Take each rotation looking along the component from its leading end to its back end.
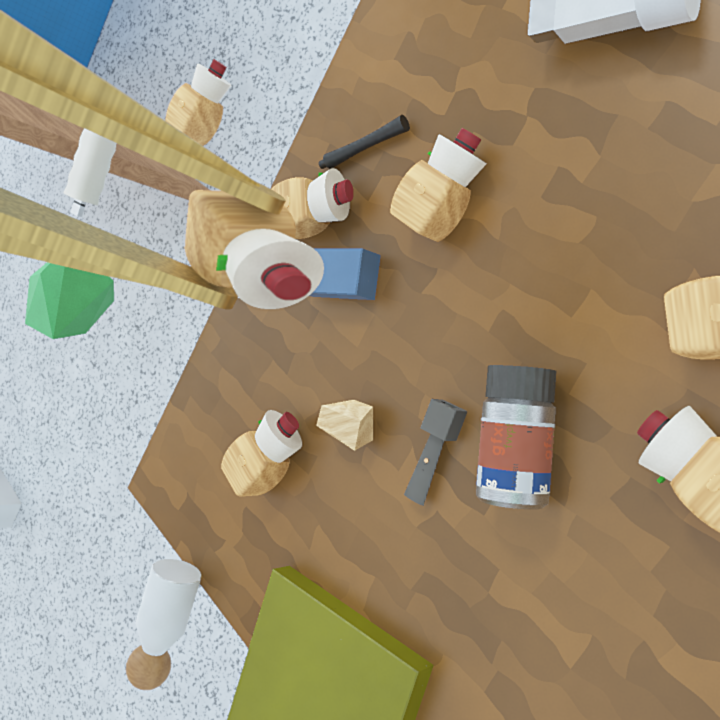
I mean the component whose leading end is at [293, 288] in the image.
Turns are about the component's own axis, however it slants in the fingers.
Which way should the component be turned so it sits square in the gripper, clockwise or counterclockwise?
clockwise
